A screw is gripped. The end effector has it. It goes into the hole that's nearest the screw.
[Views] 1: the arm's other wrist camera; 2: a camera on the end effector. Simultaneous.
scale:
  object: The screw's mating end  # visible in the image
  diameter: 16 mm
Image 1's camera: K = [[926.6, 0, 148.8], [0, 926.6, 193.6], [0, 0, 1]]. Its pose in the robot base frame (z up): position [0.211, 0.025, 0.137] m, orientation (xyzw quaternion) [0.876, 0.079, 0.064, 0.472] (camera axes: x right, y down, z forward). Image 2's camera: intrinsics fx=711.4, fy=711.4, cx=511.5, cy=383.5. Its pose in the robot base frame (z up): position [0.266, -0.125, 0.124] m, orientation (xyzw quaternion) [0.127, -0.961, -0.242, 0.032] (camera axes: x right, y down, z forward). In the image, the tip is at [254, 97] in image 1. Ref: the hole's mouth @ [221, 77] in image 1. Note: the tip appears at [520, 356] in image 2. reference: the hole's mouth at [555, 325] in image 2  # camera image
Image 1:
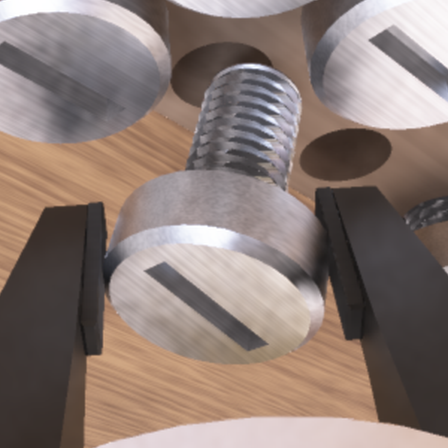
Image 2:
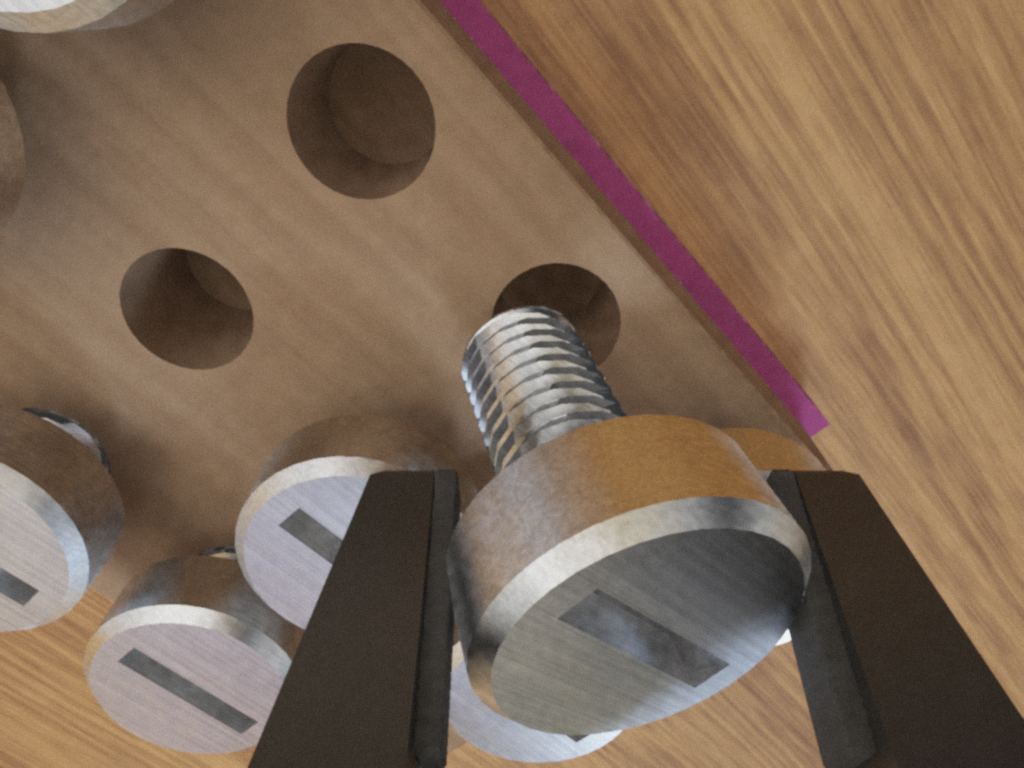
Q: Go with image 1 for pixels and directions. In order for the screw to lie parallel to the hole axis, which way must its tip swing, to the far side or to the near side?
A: Near side
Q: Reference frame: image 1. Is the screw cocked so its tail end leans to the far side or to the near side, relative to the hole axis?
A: Near side
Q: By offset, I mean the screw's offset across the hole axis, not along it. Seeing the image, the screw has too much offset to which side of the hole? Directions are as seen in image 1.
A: The right
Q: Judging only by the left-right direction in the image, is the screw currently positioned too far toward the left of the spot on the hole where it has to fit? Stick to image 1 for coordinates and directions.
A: No
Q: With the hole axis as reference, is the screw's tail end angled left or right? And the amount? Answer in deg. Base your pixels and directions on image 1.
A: Left, 13°
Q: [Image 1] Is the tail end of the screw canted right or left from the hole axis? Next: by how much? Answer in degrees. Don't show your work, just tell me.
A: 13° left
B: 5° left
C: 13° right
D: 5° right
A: A
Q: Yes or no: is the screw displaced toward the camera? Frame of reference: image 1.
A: Yes
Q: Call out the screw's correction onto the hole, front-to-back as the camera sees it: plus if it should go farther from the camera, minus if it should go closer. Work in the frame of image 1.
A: +1.3 mm
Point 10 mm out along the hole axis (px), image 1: [226, 124]
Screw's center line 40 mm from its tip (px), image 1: [210, 294]
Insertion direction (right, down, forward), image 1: [-0.04, -0.84, 0.55]
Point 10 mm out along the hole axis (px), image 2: [560, 358]
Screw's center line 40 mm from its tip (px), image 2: [641, 620]
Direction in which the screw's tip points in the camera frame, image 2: [-0.25, -0.59, 0.77]
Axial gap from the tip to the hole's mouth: 6.1 mm
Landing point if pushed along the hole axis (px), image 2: [520, 336]
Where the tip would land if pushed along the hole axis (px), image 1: [250, 68]
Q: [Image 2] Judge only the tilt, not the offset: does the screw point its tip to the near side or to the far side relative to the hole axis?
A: Near side
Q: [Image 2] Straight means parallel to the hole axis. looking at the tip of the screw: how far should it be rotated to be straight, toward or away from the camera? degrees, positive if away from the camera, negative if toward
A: +10°
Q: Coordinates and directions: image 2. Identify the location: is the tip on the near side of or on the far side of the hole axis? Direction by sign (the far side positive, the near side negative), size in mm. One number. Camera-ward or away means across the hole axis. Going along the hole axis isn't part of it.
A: 1.3
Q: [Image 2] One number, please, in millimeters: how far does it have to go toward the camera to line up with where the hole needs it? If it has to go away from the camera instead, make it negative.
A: +1.3 mm
